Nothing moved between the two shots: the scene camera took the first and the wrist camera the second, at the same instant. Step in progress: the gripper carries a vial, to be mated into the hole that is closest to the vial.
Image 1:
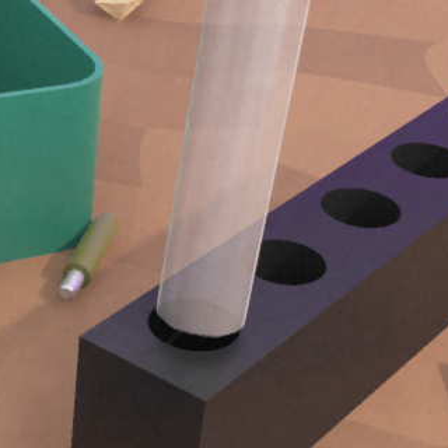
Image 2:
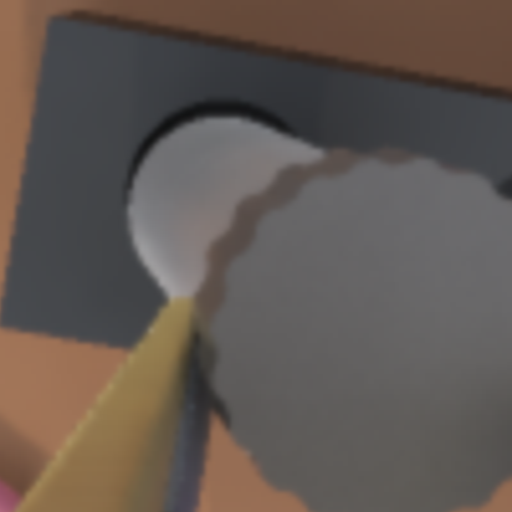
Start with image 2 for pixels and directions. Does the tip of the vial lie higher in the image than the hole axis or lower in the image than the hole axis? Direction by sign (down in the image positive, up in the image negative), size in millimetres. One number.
1.3
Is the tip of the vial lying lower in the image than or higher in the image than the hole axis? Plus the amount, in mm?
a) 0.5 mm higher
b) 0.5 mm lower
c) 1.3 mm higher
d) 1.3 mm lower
d
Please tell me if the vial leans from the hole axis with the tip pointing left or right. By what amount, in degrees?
left, 7 deg
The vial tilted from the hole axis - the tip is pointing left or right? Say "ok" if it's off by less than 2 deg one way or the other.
left
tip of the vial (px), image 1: (200, 317)
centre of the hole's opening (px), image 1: (193, 324)
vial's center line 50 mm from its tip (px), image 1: (236, 116)
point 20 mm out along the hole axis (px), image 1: (203, 253)
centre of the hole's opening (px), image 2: (223, 196)
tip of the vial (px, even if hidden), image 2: (221, 209)
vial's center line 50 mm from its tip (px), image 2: (285, 258)
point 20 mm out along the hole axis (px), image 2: (221, 213)
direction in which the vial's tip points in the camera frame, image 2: [-0.21, -0.11, 0.97]
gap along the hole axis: 2.6 mm
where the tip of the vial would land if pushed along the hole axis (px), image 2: (221, 207)
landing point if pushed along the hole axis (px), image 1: (198, 326)
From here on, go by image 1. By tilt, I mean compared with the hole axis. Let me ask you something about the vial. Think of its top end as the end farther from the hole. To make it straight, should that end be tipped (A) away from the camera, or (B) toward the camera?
B
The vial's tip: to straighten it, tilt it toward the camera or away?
Away, by 7°.
